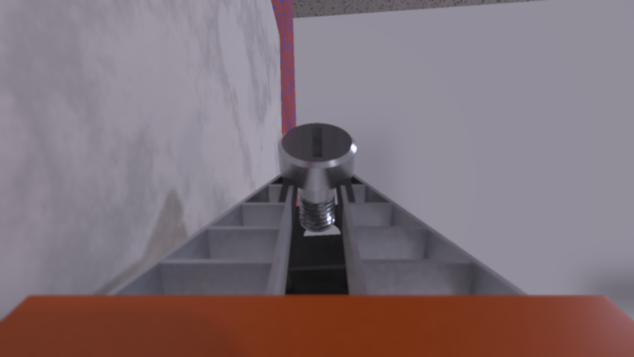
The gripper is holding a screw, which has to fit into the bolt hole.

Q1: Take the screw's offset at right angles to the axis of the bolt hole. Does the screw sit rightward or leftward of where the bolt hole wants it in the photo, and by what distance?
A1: Leftward, 1.8 mm

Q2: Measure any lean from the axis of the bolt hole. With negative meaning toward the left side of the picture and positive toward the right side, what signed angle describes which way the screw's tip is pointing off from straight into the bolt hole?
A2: -4°

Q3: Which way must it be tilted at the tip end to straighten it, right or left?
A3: right
